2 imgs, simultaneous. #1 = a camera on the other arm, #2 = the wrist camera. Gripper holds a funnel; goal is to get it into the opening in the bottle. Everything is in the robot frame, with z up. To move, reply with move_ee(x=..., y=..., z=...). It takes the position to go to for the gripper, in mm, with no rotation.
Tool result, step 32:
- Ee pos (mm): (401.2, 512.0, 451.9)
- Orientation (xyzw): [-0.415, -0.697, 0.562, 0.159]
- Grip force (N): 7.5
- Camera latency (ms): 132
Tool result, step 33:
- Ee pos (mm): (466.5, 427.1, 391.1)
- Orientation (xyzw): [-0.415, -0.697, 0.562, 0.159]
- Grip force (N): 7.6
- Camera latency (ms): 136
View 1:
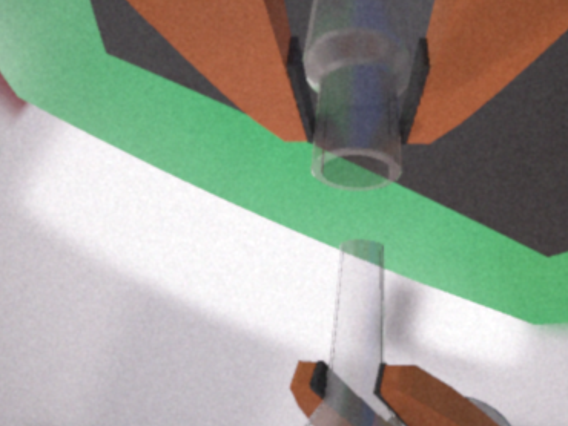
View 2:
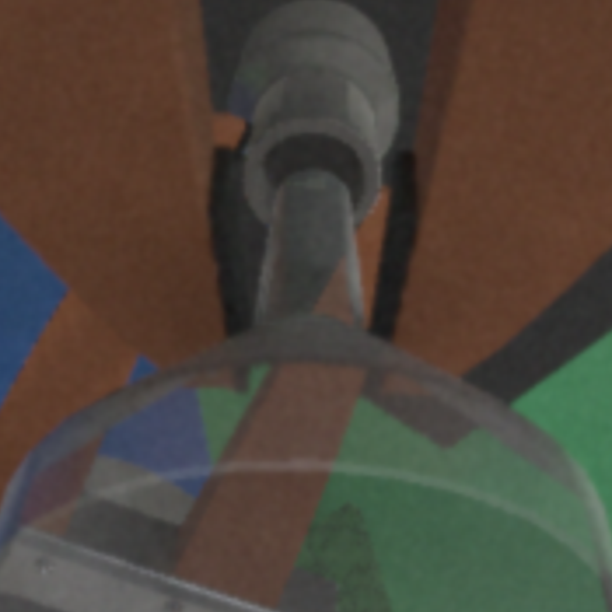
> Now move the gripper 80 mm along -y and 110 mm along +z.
move_ee(x=466.5, y=347.1, z=501.1)
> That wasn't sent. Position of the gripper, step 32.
(401.2, 512.0, 451.9)
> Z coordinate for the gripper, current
391.1
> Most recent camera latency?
136 ms
